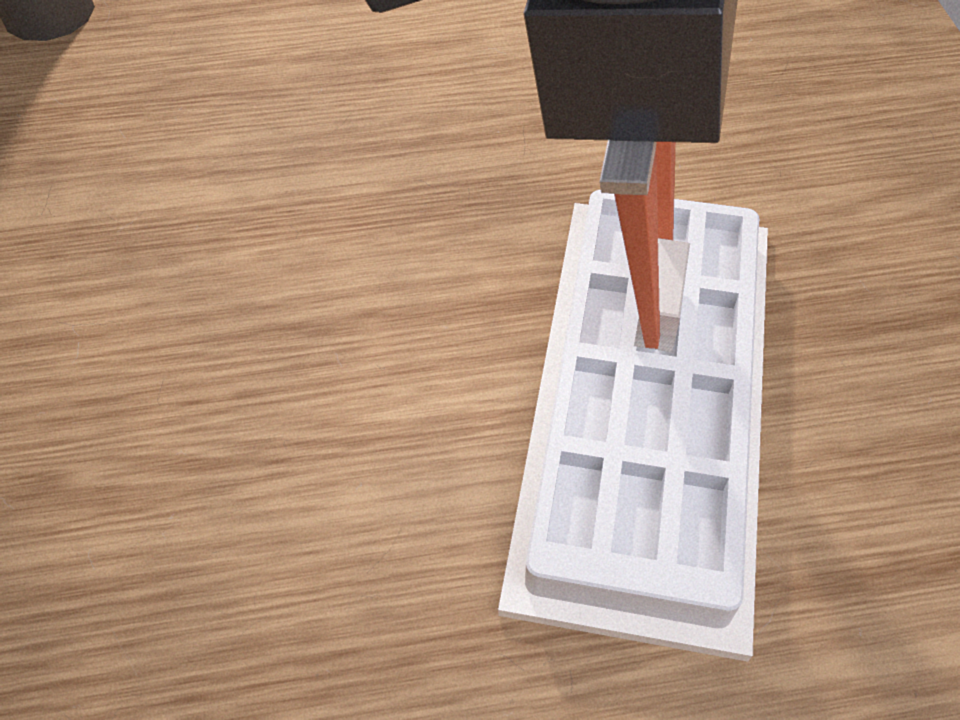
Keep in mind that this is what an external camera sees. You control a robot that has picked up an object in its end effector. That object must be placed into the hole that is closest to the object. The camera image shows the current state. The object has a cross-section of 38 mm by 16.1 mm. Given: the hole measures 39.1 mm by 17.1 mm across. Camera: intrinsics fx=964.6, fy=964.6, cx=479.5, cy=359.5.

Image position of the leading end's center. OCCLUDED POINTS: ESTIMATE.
(658,313)
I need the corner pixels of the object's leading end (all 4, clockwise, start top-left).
(647,277), (679,282), (669,351), (635,345)
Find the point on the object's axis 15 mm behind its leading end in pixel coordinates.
(662,293)
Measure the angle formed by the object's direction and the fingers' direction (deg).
8°
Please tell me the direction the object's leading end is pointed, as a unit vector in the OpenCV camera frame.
[0.05, 0.51, 0.86]
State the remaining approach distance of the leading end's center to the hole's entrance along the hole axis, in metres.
0.003 m
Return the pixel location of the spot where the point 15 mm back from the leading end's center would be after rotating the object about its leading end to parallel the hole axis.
(663,291)
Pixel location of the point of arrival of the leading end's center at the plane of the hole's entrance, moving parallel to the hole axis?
(657,317)
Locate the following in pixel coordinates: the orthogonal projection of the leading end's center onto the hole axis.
(661,313)
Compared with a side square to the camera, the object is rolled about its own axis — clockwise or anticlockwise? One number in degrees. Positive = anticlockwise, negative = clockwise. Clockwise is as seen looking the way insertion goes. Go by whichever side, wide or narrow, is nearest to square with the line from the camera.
+2
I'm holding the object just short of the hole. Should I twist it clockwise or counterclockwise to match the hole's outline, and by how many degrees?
Counterclockwise, 2 degrees.
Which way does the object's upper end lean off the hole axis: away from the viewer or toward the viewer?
toward
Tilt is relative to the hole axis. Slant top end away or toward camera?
away
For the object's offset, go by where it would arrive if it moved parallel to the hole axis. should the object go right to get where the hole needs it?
yes
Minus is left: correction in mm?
1 mm
